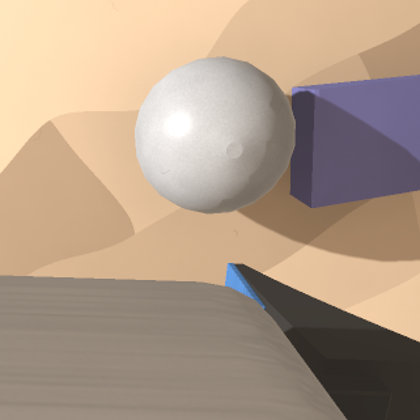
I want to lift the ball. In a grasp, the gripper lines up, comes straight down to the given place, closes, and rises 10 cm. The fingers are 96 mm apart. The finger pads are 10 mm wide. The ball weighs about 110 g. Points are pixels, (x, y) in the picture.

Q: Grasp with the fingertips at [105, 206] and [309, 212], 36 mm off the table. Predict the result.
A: A finger catches its edge, and pushes it aside.
